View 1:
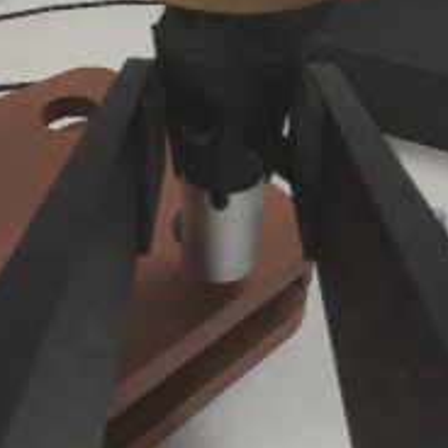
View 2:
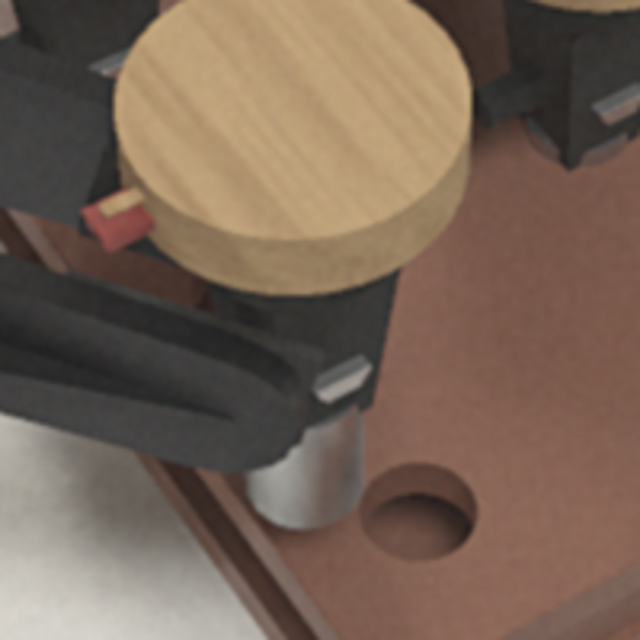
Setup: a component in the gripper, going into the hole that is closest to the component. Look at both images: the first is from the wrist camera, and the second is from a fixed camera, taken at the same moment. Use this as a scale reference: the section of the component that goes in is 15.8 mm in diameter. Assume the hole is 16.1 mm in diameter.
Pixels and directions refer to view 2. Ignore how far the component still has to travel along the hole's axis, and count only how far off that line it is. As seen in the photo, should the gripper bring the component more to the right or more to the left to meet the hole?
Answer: It should bring it more to the right.
